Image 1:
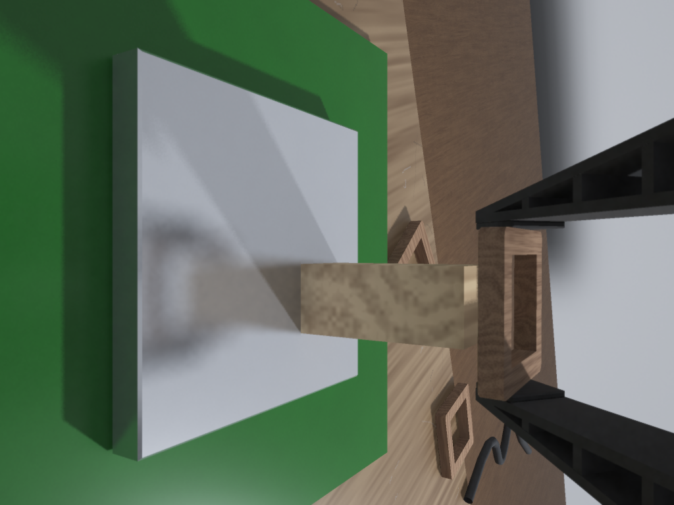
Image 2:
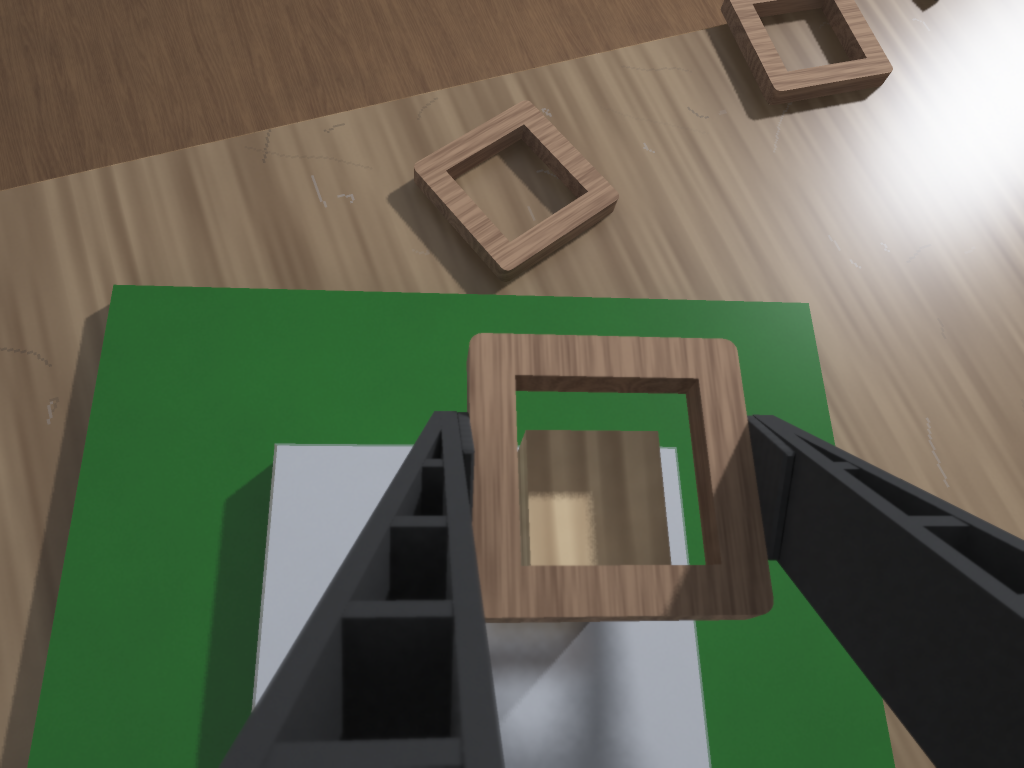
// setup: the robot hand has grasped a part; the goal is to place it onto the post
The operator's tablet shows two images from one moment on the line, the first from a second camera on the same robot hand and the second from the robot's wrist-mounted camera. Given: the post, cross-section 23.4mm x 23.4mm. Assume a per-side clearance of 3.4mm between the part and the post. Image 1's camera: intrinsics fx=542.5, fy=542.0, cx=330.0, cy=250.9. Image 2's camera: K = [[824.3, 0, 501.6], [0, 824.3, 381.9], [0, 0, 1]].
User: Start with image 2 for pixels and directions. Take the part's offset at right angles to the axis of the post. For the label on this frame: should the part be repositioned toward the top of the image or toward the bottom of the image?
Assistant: Bottom
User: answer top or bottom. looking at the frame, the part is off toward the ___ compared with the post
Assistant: top
